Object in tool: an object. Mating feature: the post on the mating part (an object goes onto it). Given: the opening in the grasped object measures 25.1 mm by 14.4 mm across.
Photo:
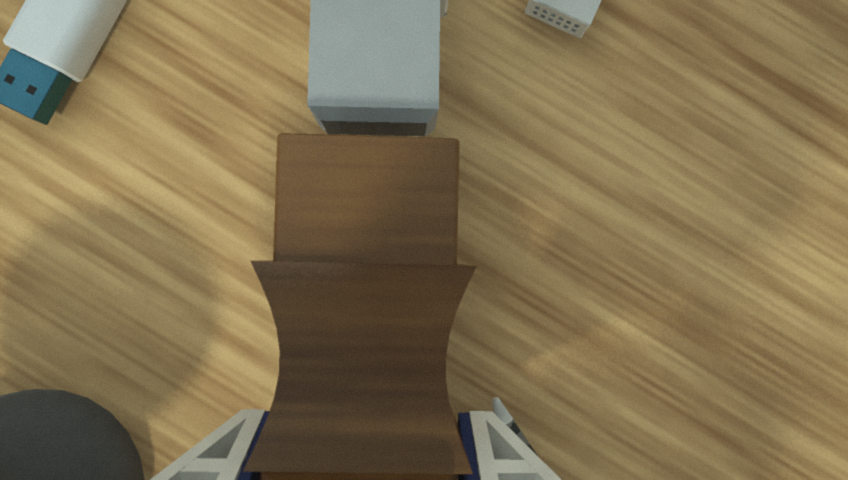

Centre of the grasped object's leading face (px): (372, 148)
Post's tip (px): (375, 128)
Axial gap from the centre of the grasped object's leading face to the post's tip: 5 mm

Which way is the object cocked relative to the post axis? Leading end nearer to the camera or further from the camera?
Nearer

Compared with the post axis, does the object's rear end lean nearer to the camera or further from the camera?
Further
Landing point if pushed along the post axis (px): (373, 122)

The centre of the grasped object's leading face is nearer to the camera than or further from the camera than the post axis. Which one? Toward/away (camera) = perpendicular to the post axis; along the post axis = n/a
Nearer

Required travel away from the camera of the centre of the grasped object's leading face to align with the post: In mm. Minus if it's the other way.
4
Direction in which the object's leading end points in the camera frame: [0.02, -1.00, 0.03]
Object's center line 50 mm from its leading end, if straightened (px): (366, 429)

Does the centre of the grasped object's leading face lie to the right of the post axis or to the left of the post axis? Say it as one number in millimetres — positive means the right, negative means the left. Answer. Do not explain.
0
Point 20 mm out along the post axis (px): (373, 233)
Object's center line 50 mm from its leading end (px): (365, 426)

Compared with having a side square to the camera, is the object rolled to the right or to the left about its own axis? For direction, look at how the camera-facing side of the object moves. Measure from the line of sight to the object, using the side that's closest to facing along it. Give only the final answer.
Left
